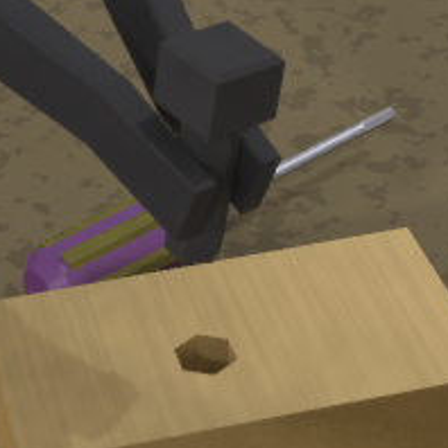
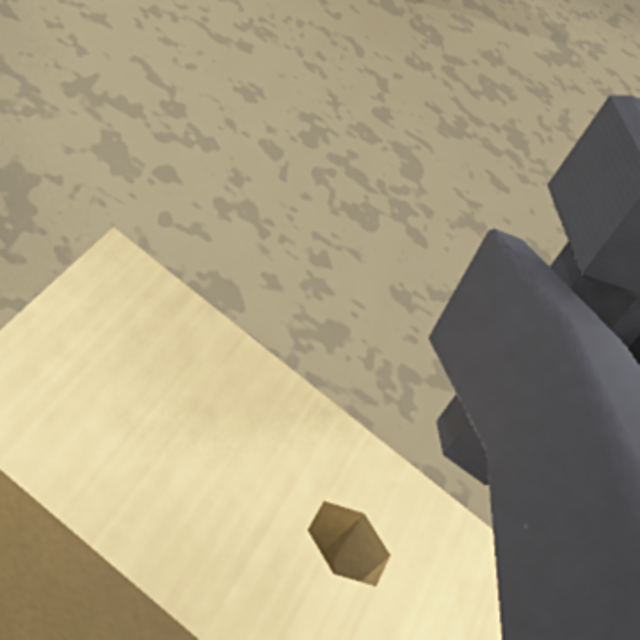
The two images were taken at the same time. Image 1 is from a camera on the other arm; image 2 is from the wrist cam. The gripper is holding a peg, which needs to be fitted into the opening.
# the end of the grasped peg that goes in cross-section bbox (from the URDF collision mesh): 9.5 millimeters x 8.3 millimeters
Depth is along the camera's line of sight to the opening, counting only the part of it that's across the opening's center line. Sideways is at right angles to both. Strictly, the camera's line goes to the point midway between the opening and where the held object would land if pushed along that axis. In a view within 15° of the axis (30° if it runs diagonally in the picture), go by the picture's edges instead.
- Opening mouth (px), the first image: [205, 354]
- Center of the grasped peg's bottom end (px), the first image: [193, 247]
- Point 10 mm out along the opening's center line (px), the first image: [204, 308]
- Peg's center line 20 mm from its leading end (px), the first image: [208, 145]
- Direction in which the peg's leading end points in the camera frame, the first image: [-0.09, 0.81, 0.58]
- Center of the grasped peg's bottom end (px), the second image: [476, 450]
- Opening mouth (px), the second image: [349, 542]
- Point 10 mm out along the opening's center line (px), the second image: [400, 496]
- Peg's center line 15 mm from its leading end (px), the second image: [558, 345]
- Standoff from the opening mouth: 22 mm
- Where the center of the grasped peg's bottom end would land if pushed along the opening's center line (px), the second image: [355, 557]
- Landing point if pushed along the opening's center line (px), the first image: [195, 351]
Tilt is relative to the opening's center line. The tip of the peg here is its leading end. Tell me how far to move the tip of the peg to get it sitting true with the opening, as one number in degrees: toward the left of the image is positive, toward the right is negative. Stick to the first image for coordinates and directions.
-8.1°
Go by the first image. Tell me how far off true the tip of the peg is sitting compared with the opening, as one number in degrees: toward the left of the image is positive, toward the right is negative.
8.1°
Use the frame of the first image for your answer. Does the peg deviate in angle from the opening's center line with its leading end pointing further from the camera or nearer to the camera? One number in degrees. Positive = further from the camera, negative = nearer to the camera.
+0.5
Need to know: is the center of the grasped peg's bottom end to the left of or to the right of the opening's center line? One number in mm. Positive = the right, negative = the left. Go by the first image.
-2
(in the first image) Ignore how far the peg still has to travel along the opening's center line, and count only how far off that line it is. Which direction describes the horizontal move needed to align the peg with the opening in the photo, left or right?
Right
